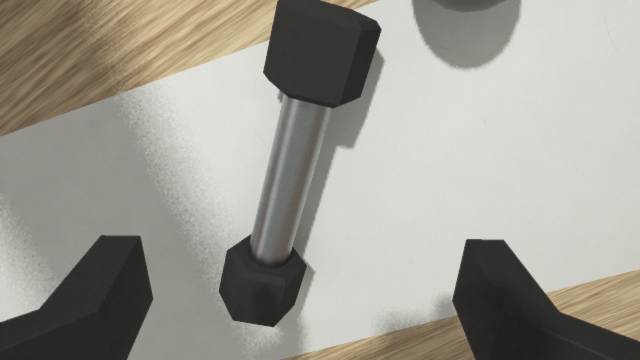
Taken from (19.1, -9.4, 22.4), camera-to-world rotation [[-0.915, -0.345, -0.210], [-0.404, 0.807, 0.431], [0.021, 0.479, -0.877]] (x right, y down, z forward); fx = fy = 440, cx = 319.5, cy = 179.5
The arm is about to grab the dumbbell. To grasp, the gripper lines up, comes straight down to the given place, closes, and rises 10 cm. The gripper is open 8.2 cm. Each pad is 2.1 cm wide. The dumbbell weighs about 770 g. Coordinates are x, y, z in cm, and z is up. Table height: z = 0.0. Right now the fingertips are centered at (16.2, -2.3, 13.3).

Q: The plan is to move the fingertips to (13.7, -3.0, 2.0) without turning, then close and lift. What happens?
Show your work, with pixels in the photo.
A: Open fingertips: (276, 124) and (441, 127)
Their height above the table: 2.0 cm
Way in: a finger hits the dumbbell at (275, 148).
Answer: A finger hits the dumbbell on the way in.

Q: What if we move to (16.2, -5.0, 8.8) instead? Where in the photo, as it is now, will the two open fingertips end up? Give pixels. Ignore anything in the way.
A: (211, 118) and (461, 123)

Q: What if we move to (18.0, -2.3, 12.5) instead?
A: (93, 227) and (395, 231)

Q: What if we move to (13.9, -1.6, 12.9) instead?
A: (225, 300) and (506, 302)
